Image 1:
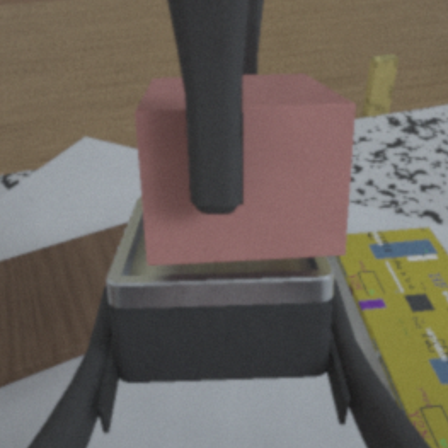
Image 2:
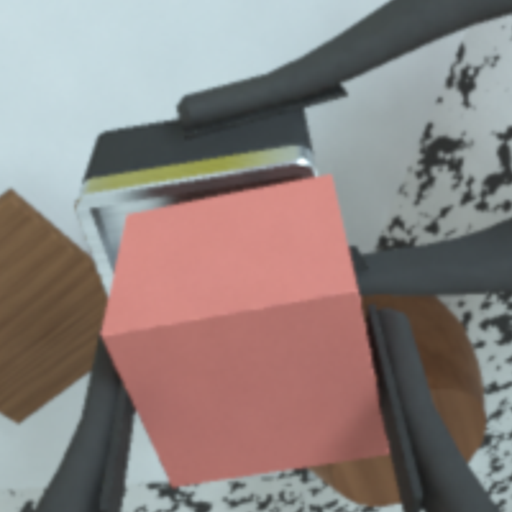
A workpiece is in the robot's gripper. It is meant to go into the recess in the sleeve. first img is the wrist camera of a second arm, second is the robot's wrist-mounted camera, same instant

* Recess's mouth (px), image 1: (219, 227)
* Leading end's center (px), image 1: (237, 217)
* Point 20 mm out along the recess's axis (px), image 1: (216, 141)
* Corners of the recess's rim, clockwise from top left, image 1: (147, 197), (288, 193), (319, 270), (120, 276)
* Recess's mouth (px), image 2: (215, 272)
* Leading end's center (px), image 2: (250, 272)
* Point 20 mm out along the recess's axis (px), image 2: (213, 358)
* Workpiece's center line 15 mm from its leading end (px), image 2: (252, 337)
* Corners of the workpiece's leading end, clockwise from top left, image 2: (126, 213), (331, 173), (361, 324), (182, 355)
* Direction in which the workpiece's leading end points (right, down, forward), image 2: [-0.01, -0.51, 0.86]
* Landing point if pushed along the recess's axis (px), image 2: (249, 250)
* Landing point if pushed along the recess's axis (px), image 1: (238, 242)
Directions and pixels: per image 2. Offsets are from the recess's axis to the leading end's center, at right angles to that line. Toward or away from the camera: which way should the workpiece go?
Away from the camera
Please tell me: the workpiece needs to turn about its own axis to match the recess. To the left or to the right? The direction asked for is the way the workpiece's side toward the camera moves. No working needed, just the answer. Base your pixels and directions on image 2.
Right
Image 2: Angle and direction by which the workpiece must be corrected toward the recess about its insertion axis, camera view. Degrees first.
3° clockwise
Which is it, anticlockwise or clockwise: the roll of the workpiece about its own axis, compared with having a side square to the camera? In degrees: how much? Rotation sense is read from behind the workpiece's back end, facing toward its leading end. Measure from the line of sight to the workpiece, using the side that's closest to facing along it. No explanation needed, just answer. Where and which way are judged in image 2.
Anticlockwise, 11 degrees
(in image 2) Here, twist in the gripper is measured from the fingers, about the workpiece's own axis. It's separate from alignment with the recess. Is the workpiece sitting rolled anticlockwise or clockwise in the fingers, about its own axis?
Anticlockwise
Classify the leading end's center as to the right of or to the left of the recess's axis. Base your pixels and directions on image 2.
Right
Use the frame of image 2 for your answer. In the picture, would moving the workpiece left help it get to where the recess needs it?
Yes
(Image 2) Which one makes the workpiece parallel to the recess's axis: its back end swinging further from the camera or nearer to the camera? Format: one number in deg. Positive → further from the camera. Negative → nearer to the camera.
0
